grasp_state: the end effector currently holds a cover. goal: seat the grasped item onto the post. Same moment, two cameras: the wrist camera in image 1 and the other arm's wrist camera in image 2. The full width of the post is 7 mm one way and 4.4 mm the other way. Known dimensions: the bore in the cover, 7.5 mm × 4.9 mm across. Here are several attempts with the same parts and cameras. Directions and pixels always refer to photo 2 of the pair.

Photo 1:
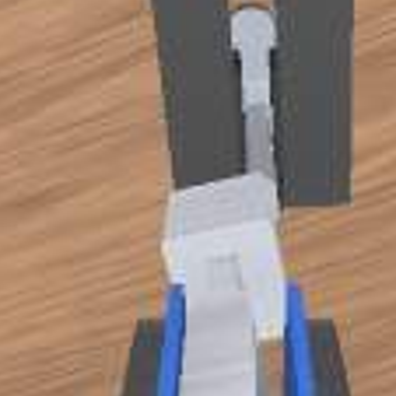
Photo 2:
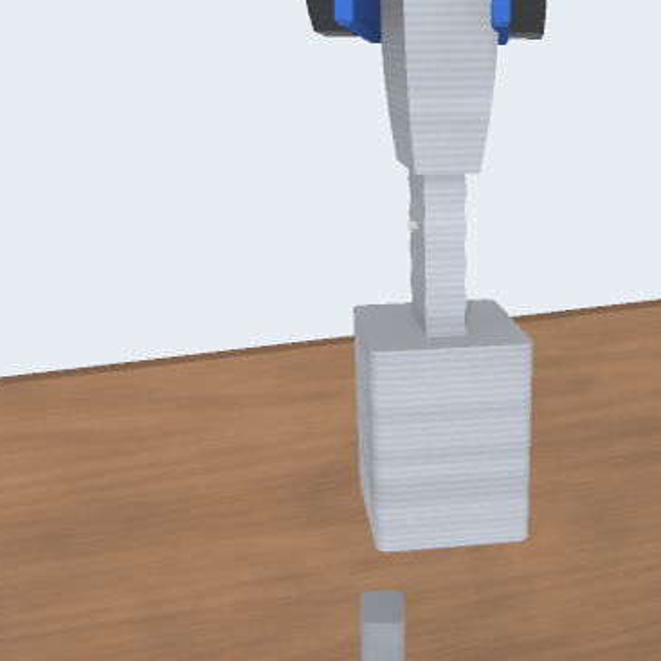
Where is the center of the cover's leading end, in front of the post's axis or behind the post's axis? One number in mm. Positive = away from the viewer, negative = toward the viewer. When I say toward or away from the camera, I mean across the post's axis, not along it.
0.5
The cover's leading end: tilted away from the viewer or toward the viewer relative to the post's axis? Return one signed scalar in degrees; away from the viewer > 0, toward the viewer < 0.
3
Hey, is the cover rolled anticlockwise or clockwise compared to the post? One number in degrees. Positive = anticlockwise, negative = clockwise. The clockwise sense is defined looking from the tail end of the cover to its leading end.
6
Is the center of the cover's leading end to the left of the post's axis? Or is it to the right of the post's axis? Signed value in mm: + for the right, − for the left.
5.5
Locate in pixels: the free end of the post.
(382, 606)

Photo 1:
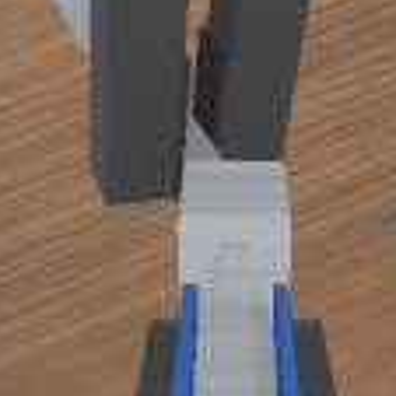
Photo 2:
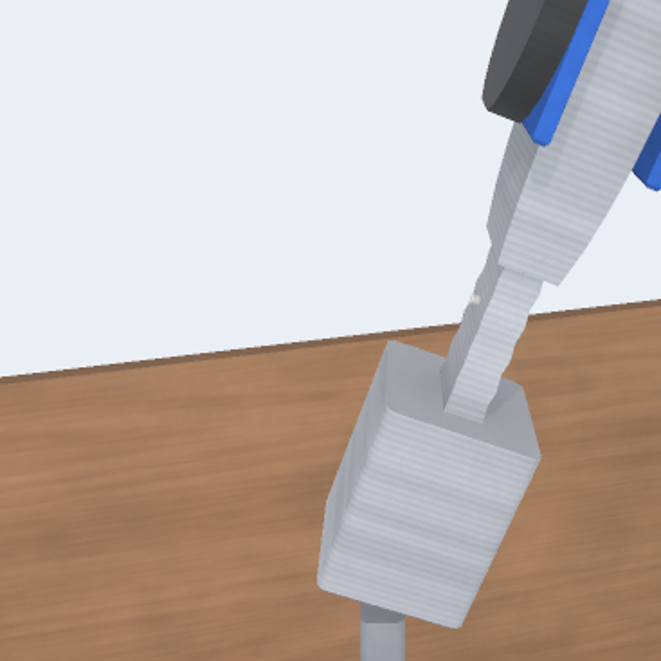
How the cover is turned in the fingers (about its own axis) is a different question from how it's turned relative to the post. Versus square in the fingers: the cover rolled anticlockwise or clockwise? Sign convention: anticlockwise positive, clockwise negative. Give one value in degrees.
0
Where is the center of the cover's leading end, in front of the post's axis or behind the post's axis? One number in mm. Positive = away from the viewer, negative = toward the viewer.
-1.2
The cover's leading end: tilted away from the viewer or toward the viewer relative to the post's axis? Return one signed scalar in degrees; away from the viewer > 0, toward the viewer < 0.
8
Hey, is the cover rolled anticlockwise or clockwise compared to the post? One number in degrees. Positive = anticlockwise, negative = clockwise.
0
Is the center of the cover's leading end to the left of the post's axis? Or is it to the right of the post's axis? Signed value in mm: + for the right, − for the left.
0.7
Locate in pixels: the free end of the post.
(382, 606)

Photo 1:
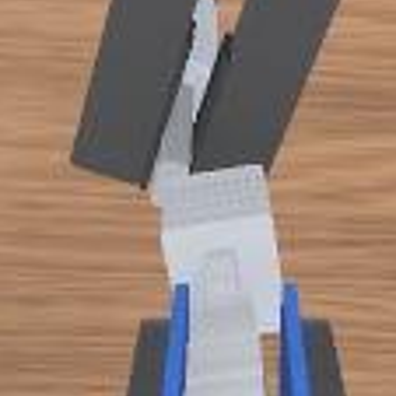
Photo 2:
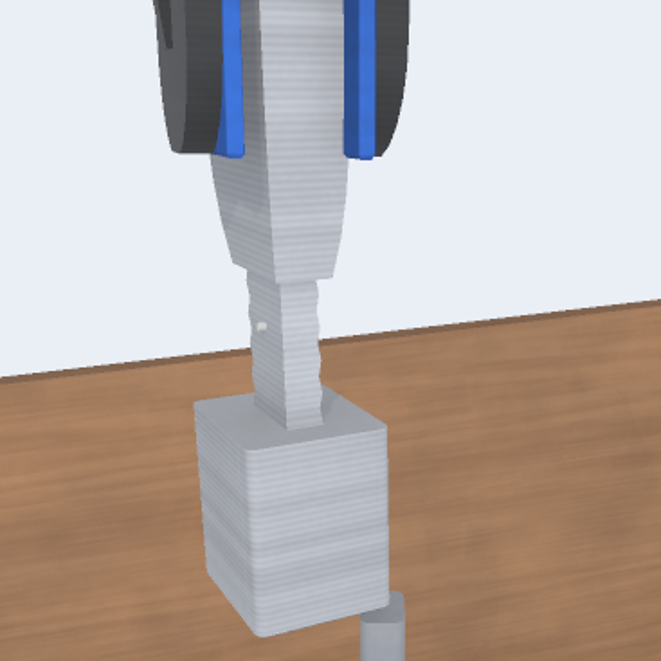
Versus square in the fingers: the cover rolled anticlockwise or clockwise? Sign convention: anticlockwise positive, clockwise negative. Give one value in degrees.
9
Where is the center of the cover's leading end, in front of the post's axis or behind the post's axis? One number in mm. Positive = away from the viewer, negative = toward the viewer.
3.8
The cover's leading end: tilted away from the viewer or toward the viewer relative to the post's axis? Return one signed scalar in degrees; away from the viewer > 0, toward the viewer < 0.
1
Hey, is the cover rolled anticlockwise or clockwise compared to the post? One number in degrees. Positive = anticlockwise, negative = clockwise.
25
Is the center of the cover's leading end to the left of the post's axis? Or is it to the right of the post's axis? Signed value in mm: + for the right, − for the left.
-8.6
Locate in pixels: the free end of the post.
(382, 606)

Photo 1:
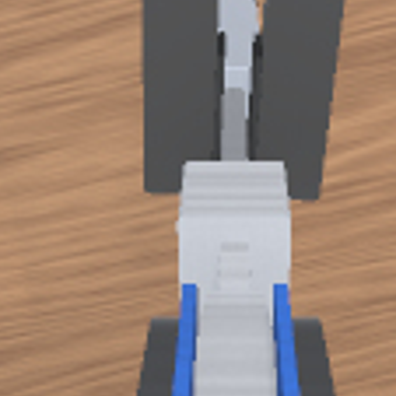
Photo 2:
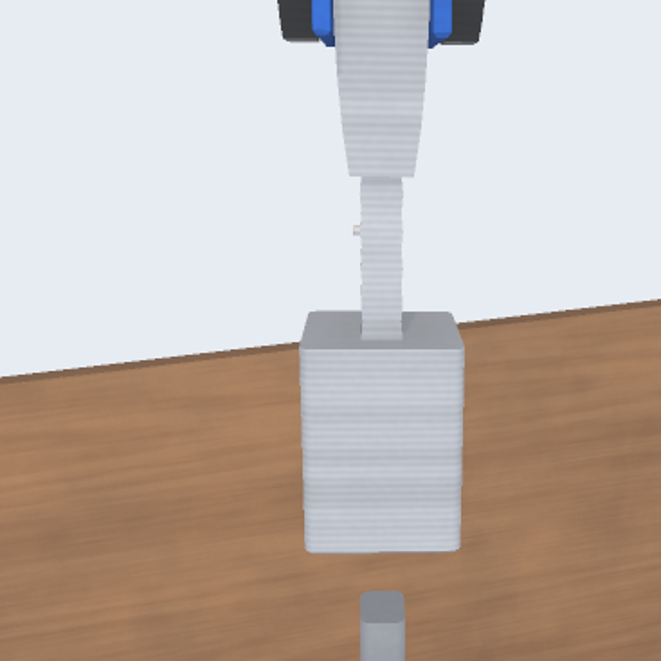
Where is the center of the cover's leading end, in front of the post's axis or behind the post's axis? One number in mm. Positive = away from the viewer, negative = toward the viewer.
0.0
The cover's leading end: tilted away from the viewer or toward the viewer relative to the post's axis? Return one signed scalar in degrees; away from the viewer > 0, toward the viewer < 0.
0
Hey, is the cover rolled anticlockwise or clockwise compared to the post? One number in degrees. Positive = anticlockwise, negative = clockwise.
0
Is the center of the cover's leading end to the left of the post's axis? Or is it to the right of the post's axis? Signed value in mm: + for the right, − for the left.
0.0
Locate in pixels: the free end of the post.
(382, 606)

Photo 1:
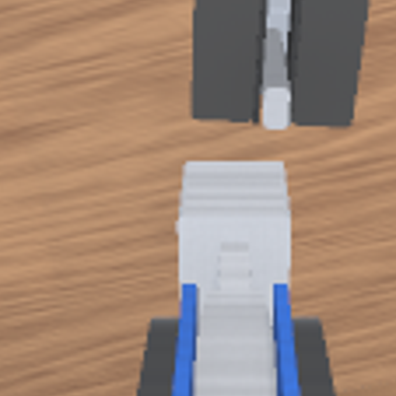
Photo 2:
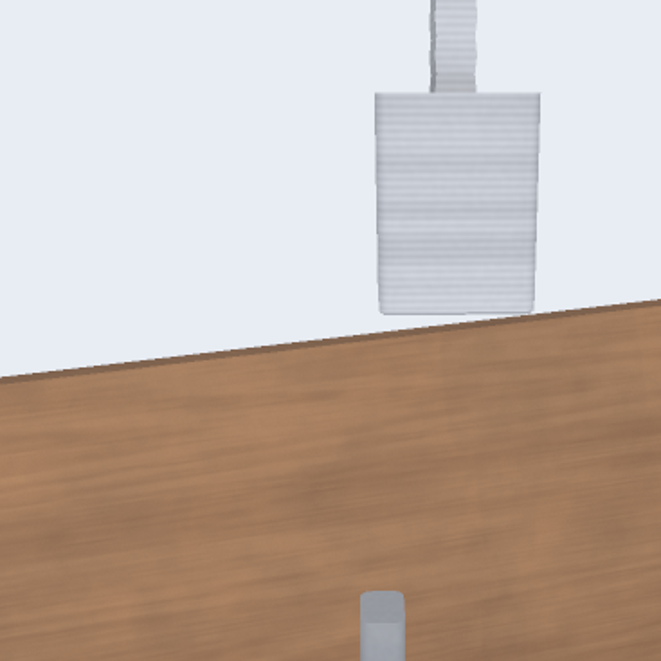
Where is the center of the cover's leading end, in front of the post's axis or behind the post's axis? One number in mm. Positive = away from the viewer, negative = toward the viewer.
6.4
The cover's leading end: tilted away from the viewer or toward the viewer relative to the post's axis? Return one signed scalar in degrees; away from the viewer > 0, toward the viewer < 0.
0
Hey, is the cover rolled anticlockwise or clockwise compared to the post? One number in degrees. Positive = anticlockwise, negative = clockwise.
0
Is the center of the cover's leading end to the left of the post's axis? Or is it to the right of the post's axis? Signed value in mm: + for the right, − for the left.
6.5
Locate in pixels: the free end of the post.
(382, 606)

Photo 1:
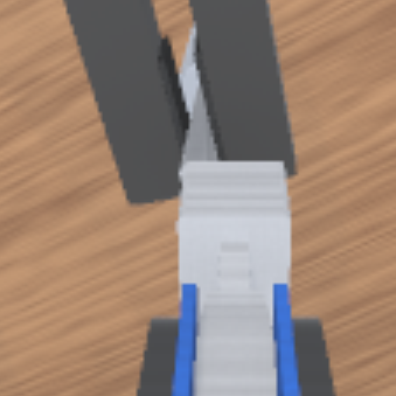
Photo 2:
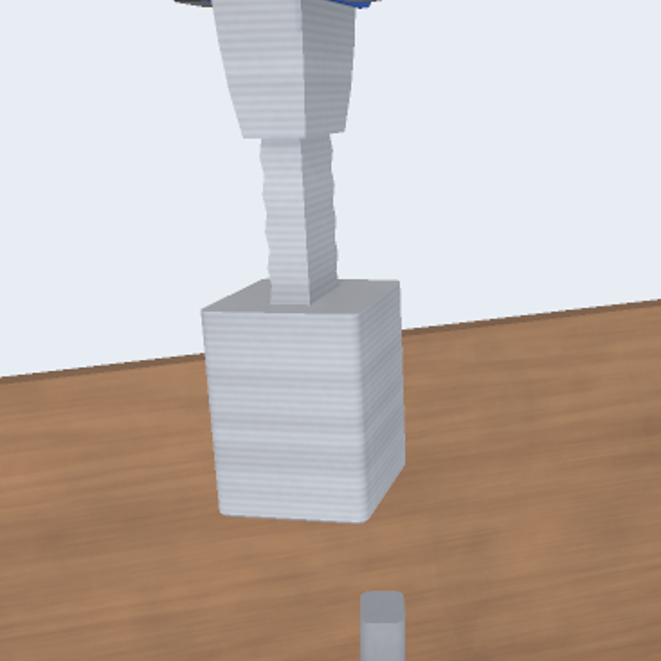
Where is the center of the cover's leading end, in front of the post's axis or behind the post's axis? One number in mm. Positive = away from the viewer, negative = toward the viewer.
0.9
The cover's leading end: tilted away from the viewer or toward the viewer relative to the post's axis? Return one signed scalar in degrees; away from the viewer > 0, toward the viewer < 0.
0
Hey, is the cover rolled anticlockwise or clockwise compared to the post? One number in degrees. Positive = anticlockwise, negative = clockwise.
-15
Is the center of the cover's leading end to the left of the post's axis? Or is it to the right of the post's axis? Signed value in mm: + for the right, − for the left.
-6.1
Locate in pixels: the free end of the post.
(382, 606)
